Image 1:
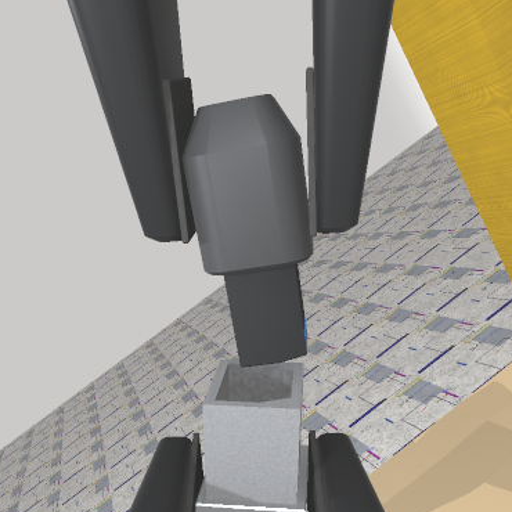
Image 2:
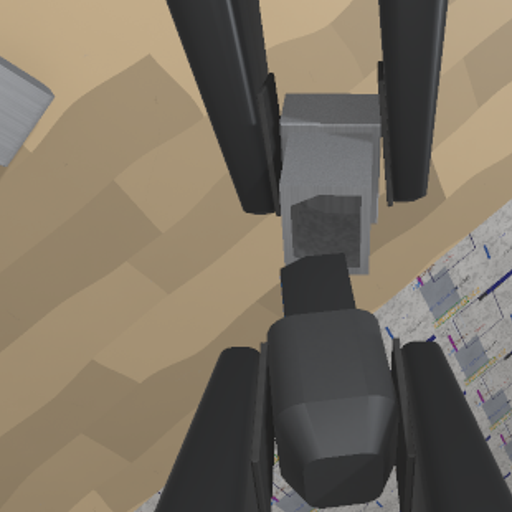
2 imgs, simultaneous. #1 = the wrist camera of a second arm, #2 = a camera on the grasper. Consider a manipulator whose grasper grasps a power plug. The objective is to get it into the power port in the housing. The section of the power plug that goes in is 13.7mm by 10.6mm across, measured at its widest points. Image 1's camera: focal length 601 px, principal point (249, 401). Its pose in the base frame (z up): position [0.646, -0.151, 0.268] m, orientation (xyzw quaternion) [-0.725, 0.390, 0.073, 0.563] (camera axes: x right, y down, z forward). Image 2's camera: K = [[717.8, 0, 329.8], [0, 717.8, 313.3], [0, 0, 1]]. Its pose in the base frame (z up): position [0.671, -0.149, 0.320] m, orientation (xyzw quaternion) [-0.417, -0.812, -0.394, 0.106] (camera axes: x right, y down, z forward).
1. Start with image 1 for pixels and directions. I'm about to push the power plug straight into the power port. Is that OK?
No. Swing the power plug's tail end 10° right and 3° to the near side, pivoting on its tip. Shift the power plug 3.0 mm left and 9.7 mm to the near side. Then push it straight in.
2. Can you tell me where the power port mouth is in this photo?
(257, 382)
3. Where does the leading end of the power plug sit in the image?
(276, 349)
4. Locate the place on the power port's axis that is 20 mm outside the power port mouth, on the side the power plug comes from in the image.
(257, 251)
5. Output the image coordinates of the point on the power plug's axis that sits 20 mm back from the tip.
(256, 228)
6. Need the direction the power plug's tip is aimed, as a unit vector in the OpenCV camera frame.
[0.17, 0.91, 0.39]
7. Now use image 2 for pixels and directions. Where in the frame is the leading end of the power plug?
(313, 286)
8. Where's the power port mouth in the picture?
(326, 232)
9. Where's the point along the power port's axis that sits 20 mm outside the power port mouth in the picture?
(318, 319)
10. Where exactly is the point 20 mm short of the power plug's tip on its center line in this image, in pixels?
(327, 377)
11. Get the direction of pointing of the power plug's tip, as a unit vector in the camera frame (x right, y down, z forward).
[-0.12, -0.70, 0.71]
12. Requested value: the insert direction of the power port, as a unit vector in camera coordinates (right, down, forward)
[0.05, -0.68, 0.73]
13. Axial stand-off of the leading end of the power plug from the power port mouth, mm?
1.6 mm
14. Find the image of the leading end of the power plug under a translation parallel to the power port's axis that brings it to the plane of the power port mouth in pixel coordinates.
(313, 280)
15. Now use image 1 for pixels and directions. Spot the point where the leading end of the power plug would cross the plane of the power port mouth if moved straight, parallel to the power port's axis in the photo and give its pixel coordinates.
(275, 358)
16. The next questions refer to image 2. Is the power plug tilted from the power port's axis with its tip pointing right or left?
left
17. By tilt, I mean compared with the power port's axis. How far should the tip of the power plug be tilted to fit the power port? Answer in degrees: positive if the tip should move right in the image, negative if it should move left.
+10°
